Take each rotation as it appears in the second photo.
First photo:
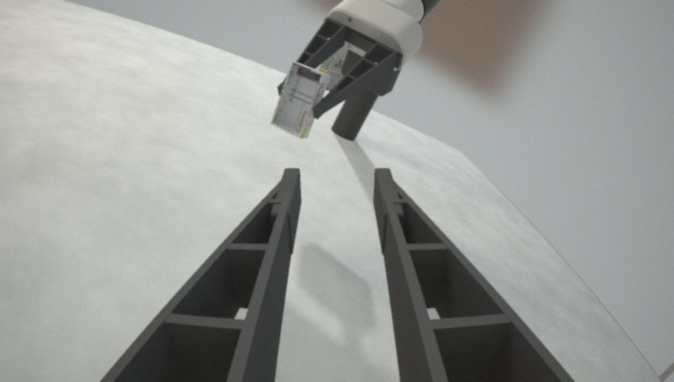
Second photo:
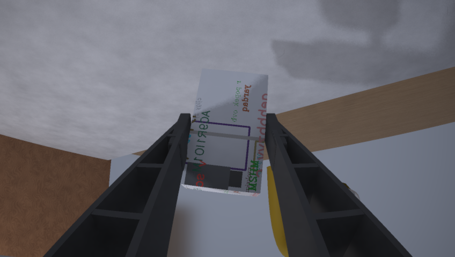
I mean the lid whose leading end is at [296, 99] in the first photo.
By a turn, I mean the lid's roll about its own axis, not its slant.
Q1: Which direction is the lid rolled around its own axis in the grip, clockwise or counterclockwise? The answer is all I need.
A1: Clockwise
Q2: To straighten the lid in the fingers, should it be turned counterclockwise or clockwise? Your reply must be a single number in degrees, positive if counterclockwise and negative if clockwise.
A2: 6.7
